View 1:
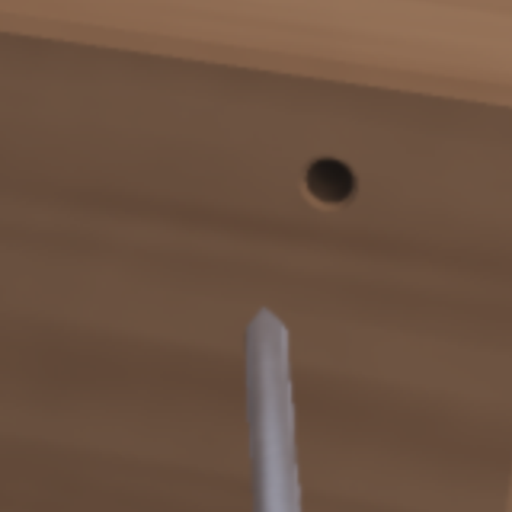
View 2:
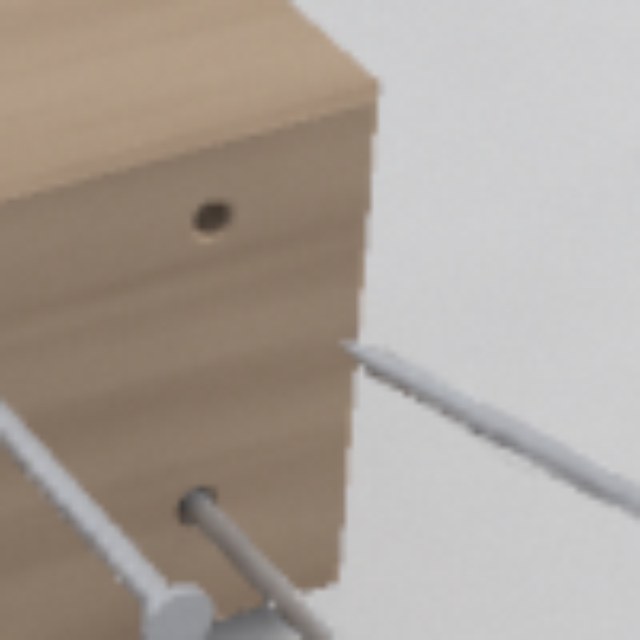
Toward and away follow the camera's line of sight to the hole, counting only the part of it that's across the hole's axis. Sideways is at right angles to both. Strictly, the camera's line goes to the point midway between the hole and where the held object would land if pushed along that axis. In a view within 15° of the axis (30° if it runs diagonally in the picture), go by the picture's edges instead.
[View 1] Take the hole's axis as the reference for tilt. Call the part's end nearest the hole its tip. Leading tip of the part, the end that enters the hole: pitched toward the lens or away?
Away
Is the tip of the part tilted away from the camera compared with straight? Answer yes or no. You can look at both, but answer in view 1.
yes
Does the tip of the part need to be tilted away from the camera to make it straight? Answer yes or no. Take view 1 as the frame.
no
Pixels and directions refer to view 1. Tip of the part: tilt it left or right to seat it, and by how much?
Right by 13°
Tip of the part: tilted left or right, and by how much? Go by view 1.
Left by 13°
